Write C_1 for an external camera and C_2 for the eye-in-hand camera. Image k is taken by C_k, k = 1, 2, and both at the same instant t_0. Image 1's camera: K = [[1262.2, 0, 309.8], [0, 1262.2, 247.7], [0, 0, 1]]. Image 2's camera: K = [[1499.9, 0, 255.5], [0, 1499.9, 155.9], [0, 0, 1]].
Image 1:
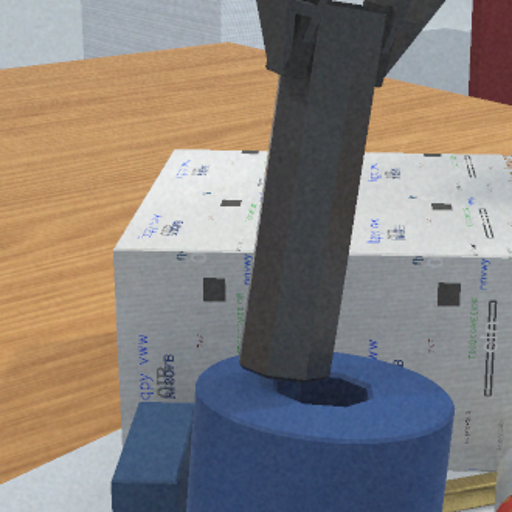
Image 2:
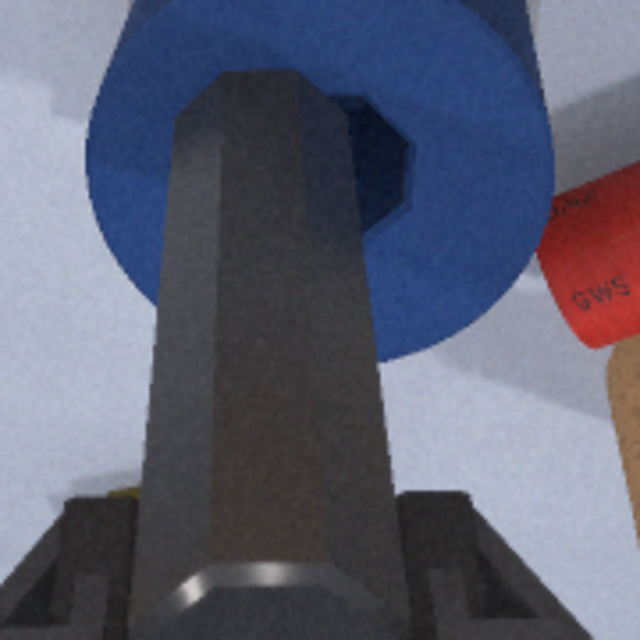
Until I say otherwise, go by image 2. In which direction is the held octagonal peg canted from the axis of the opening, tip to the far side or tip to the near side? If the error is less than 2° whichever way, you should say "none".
none
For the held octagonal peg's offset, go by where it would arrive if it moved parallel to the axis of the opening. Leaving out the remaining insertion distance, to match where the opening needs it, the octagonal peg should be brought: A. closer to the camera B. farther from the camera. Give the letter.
B
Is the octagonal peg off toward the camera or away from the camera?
toward the camera
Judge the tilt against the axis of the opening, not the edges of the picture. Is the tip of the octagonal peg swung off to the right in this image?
No.
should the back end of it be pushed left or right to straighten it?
left
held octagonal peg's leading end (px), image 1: (283, 369)
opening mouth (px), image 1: (322, 387)
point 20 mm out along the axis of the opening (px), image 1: (330, 306)
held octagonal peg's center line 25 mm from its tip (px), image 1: (298, 265)
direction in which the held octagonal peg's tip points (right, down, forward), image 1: [-0.15, 0.98, 0.16]
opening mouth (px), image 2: (322, 172)
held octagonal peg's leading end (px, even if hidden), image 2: (261, 142)
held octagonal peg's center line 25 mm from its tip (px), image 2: (263, 249)
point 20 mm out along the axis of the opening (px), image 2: (314, 255)
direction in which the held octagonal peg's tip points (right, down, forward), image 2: [-0.01, -0.48, 0.88]
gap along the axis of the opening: 4 mm
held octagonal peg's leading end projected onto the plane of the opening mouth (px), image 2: (263, 127)
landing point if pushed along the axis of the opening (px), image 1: (281, 386)
